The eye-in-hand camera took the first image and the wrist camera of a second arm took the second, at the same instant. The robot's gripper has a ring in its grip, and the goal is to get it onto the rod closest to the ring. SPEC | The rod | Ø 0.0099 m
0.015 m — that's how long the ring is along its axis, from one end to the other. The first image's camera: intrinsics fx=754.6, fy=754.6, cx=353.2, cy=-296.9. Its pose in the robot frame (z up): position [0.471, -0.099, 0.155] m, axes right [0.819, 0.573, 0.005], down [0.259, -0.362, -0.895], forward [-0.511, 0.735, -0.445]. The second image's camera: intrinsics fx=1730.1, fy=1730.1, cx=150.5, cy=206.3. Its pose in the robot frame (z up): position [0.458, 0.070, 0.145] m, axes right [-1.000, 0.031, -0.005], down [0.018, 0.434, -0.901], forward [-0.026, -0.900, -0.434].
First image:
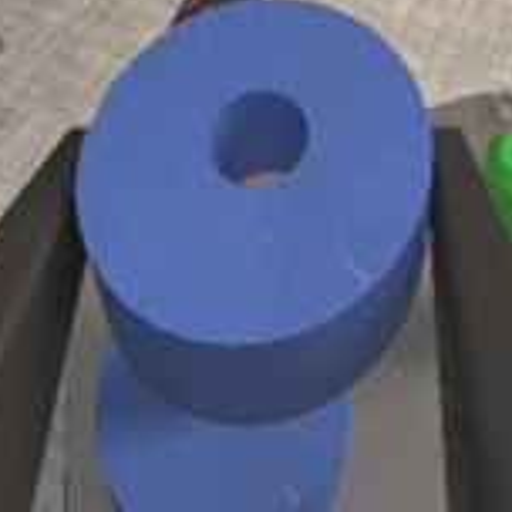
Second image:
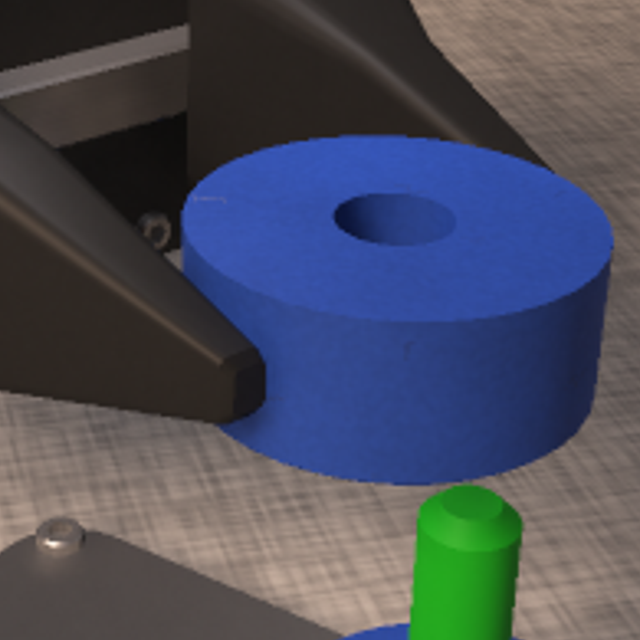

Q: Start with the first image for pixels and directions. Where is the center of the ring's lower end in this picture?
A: [266, 219]
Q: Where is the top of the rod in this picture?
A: [209, 256]
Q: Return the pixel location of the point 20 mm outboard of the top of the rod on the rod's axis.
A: [196, 159]
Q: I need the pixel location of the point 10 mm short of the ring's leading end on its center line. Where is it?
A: [261, 165]
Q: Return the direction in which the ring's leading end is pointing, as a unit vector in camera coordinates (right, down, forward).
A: [0.00, 0.89, 0.45]
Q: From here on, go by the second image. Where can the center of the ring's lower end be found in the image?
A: [385, 370]
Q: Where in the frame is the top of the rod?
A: [471, 502]
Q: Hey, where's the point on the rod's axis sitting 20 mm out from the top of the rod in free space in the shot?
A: [488, 317]
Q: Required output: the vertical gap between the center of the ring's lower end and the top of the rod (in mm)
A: 15.6
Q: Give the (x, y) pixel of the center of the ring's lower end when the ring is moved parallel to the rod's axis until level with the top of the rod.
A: [376, 513]
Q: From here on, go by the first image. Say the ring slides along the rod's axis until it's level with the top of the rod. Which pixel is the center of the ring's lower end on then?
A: [272, 293]
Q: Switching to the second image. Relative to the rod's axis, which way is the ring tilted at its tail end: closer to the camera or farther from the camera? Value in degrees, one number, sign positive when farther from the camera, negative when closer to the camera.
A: 0
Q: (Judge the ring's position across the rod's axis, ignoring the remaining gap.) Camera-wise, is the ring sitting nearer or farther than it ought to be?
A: nearer
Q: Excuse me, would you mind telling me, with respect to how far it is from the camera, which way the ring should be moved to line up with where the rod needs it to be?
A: Farther from the camera
